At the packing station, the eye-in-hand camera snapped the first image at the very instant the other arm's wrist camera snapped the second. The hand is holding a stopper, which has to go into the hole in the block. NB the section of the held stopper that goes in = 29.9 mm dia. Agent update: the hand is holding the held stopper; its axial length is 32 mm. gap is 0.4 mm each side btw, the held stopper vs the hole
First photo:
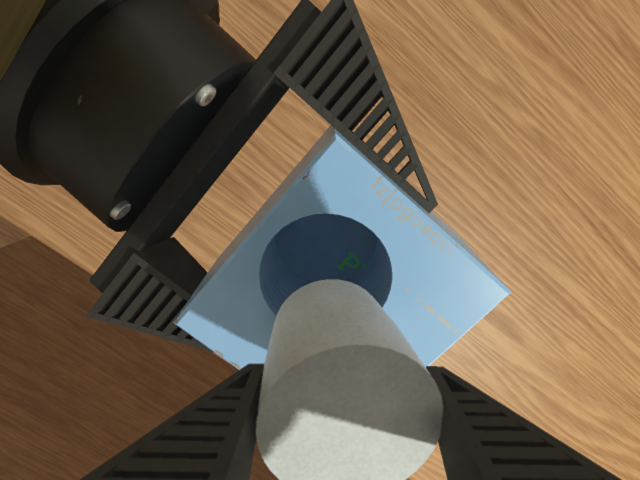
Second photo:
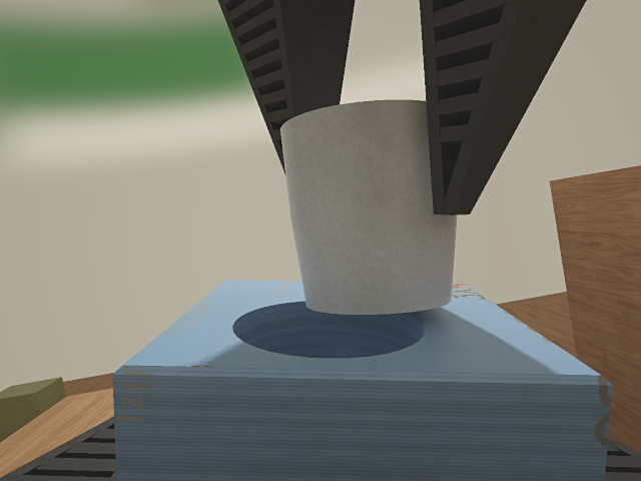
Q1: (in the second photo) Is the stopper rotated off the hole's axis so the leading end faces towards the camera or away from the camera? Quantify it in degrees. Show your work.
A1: If it were straight, the stopper would be seen about 76° from end-on
It's seen about 81° from end-on
Its back end leans 81 - 76 = 5° away from the camera, so its leading end points towards the camera
Answer: 5° towards
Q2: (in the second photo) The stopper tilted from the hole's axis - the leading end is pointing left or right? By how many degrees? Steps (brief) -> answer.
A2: Leading end at (377, 301)
30 mm back along its center line: (367, 137)
If it were straight, that would be at (381, 134)
The difference has a component of 13.0 px left
At about 5.61 px/mm, that's 13.0 / 5.61 = 2.3 mm
Its back end leans asin(2.3 / 30) = 4° that way, so its leading end points right
Answer: 4° right
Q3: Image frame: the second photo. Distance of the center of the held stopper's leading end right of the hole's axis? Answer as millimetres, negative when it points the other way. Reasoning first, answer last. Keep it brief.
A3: Leading end at (377, 301), hole at (328, 323)
Gap along the axis ≈ 1.7 mm
Pushed straight in, it lands at (377, 310)
Its miss has a component of 48.4 px right
Scale that way ≈ 5.77 px/mm
Offset = 48.4 / 5.77 = 8.4 mm
Answer: 8.4
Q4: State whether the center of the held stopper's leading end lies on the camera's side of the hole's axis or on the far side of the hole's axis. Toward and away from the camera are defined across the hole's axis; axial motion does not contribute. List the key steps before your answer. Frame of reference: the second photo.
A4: The second photo: leading end at (377, 301), hole at (328, 323)
The first photo: leading end at (329, 330), hole at (325, 278)
Let g be the gap along the axis, d the offset away from the second photo's camera, and s the offset to the right in the second photo
s ≈ 8.4 mm
In the second photo it looks 4.2 mm out along the axis: 0.96 g + 0.29 d - 0.02 s = 4.2
In the first photo it looks 1.0 mm across the axis (right is positive): 0.72 d - 0.69 s = 1.0
Solving: g = 1.7 mm, d = 9.4 mm
Answer: far side
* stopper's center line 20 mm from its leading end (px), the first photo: (341, 383)
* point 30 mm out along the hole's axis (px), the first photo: (324, 349)
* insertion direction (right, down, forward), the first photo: [0.02, -0.31, 0.95]
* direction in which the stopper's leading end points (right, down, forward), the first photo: [-0.10, -0.32, 0.94]
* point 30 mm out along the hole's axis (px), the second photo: (330, 136)
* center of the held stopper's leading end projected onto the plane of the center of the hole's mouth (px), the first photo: (329, 326)
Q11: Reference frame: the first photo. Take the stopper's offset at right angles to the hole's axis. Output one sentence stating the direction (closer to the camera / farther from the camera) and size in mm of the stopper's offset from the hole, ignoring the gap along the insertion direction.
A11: The stopper is 12.6 mm farther from the camera.
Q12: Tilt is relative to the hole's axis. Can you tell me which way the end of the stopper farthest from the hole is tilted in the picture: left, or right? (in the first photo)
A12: Right
